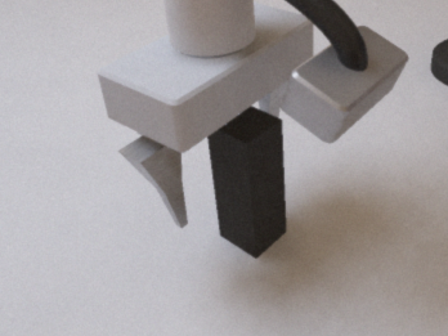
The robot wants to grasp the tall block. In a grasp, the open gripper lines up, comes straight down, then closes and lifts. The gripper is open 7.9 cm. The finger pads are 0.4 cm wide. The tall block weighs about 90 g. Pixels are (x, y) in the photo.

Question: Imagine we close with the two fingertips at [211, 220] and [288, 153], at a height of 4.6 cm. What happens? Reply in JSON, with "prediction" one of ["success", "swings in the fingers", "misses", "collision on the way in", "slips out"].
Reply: {"prediction": "success"}
